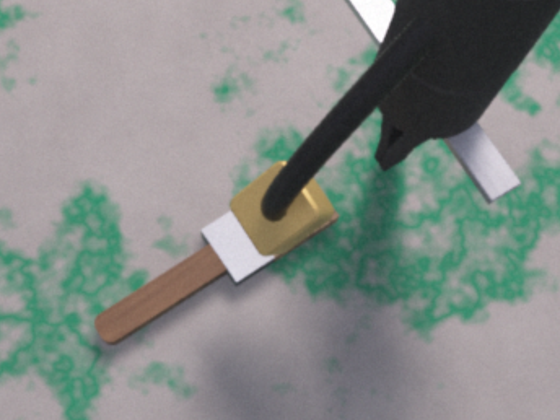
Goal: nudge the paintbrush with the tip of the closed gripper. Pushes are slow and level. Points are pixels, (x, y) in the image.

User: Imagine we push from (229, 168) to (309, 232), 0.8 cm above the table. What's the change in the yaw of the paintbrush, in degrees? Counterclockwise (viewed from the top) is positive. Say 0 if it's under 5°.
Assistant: -27
